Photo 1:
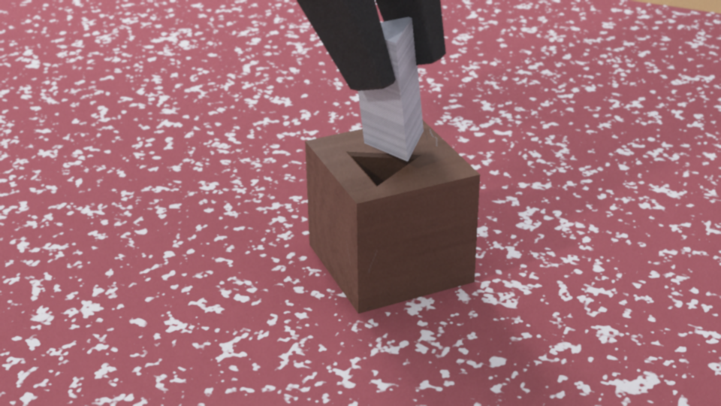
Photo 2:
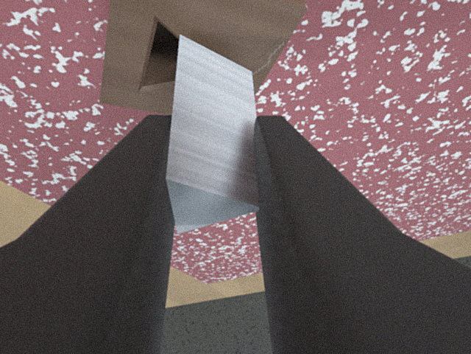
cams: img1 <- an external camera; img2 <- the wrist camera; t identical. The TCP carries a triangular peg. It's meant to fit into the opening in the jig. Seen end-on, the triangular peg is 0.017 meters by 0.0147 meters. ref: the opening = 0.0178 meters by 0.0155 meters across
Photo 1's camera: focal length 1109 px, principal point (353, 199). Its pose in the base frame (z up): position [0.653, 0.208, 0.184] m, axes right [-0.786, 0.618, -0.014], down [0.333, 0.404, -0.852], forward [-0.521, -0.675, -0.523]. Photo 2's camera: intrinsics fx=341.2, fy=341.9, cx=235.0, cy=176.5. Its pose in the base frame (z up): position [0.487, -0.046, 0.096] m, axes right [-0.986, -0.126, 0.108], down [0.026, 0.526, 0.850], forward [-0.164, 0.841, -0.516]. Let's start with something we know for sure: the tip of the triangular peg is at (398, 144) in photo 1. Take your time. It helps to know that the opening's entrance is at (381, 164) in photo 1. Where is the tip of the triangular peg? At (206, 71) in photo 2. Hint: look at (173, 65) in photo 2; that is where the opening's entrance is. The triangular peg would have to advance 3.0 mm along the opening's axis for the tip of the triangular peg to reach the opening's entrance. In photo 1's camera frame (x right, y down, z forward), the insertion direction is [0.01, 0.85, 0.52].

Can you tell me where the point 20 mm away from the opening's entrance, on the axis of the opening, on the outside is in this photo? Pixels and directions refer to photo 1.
(381, 97)
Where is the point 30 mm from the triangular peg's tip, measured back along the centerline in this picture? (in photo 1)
(387, 43)
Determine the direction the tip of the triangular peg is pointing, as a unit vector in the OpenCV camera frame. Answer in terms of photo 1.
[0.11, 0.85, 0.52]
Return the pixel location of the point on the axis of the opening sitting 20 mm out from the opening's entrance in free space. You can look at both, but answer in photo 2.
(174, 137)
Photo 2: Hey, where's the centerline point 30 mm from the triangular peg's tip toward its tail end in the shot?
(204, 187)
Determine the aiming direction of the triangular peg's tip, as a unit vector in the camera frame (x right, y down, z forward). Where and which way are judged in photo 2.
[-0.04, -0.82, 0.58]
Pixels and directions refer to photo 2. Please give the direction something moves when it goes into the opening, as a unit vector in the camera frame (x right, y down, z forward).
[-0.11, -0.85, 0.52]
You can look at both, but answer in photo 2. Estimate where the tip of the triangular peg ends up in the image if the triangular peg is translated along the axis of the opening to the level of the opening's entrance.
(205, 61)
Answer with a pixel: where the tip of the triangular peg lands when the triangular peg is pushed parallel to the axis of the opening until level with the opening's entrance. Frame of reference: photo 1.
(398, 154)
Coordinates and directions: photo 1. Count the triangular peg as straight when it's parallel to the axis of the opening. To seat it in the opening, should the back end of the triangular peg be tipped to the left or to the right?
right
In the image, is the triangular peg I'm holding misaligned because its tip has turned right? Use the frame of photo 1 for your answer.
Yes
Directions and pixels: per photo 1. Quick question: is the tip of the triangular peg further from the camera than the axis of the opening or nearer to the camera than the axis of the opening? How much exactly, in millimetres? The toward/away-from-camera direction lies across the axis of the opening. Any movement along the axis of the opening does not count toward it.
Further, 5 mm
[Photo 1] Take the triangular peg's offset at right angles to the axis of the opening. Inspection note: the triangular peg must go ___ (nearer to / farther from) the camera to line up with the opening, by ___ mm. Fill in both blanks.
Nearer to, 5 mm
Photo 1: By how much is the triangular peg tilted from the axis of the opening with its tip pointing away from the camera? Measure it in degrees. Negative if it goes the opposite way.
0
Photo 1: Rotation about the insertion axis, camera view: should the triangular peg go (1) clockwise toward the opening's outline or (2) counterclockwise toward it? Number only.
1
